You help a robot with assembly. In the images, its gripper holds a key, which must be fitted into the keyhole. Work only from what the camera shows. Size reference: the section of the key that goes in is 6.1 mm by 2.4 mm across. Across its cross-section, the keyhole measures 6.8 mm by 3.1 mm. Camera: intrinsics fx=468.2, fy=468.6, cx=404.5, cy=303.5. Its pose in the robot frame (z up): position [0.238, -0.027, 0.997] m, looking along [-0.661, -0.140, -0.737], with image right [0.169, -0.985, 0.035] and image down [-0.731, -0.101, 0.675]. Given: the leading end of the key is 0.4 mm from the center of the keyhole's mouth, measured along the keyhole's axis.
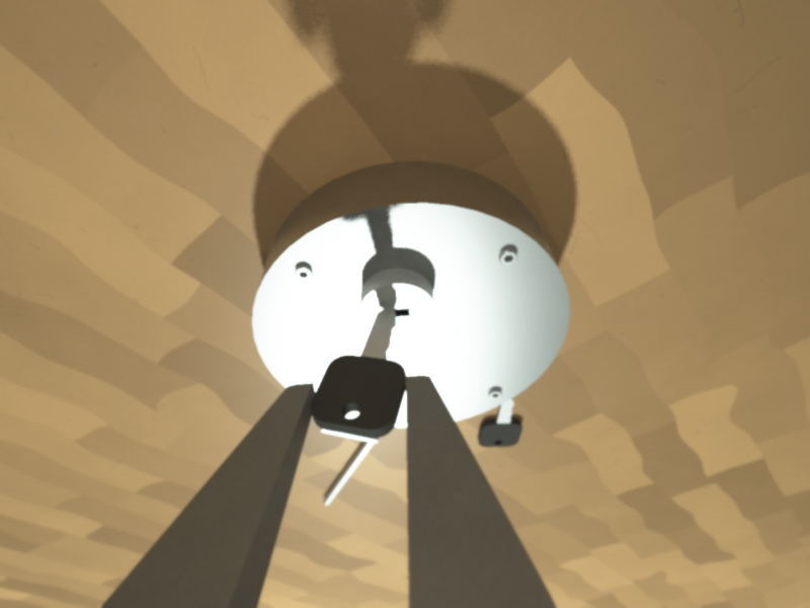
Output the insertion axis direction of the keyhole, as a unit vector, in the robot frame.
[0.00, 0.00, -1.00]
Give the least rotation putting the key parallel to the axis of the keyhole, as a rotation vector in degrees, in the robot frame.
[15, 4, 0]
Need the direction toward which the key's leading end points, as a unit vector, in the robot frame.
[0.06, -0.26, -0.96]
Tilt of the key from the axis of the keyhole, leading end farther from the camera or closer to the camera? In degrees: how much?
Closer, 1°
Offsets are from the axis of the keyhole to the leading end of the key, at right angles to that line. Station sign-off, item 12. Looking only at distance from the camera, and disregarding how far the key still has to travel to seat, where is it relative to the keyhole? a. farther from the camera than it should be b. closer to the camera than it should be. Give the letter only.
b
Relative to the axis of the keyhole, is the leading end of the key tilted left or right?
Right
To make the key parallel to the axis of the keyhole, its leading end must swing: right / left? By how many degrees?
Left, 15°
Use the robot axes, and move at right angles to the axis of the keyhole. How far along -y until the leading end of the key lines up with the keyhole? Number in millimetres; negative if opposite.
+2.0
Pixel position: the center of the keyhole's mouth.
(397, 312)
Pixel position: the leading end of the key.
(391, 309)
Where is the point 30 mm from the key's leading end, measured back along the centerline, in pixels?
(358, 397)
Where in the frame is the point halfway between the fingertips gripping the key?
(360, 387)
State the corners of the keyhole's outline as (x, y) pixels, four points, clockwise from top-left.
(384, 309), (409, 308), (410, 316), (386, 317)
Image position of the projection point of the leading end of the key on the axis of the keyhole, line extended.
(397, 313)
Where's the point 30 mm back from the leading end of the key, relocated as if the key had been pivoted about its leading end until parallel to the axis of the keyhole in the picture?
(392, 399)
